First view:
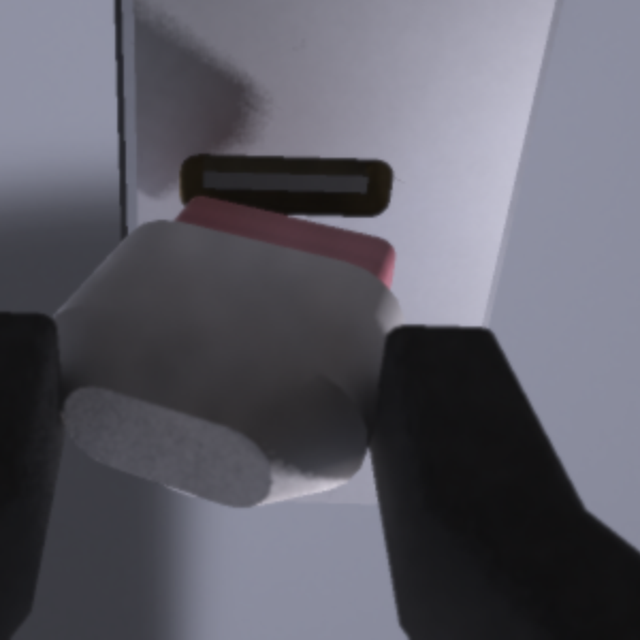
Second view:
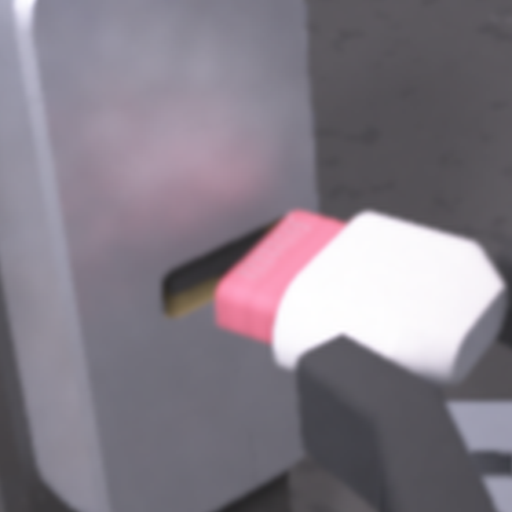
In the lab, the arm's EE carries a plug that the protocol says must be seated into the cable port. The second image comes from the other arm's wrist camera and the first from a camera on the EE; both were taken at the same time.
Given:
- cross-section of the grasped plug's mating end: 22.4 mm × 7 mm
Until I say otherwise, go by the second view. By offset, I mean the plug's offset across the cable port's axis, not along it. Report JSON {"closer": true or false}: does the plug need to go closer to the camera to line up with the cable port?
{"closer": false}

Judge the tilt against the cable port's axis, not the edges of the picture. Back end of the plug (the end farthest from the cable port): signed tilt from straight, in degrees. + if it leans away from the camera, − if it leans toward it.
19°

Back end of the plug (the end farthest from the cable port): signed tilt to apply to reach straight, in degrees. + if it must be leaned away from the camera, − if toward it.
-19°

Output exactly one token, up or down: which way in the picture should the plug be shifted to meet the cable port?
down

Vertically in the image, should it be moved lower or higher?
Lower

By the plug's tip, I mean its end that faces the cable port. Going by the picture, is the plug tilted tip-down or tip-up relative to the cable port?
tip-down
